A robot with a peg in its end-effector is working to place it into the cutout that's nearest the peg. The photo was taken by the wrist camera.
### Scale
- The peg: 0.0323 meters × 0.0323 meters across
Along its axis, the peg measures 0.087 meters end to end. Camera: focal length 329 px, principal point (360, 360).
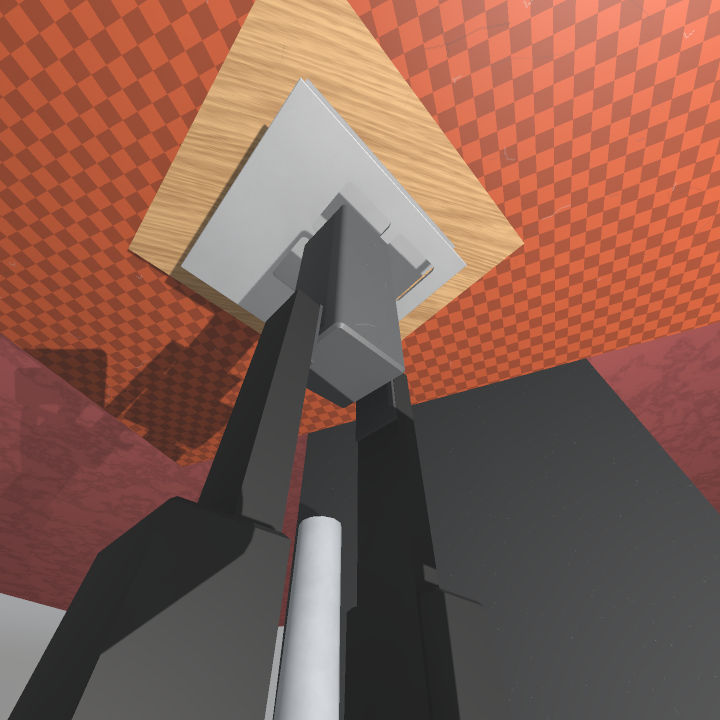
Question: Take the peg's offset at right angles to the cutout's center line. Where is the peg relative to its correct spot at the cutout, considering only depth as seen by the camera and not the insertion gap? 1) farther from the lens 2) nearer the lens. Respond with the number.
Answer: 1
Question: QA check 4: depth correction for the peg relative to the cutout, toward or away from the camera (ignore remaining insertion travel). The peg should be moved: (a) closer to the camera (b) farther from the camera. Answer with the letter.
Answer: a
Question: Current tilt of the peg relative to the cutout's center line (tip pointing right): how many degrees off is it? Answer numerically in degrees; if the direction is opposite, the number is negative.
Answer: 0.4
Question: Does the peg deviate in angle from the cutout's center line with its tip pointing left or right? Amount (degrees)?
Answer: Right, 0.4°
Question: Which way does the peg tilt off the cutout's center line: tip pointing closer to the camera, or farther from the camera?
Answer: Closer
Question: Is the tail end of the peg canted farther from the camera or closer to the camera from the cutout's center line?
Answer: Farther
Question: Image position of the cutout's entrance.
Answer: (351, 225)
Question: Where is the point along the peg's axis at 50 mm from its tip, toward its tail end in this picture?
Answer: (344, 305)
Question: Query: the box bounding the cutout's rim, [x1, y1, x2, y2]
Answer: [310, 179, 392, 264]
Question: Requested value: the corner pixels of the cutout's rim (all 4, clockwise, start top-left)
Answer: (349, 179), (392, 223), (353, 264), (310, 226)
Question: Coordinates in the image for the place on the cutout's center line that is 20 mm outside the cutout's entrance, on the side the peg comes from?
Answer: (351, 237)
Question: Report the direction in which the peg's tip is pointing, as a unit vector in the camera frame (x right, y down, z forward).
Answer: [-0.01, -0.73, 0.68]
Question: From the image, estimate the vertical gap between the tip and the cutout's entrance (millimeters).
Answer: 25.1 mm
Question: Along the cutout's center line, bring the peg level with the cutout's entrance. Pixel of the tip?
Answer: (346, 229)
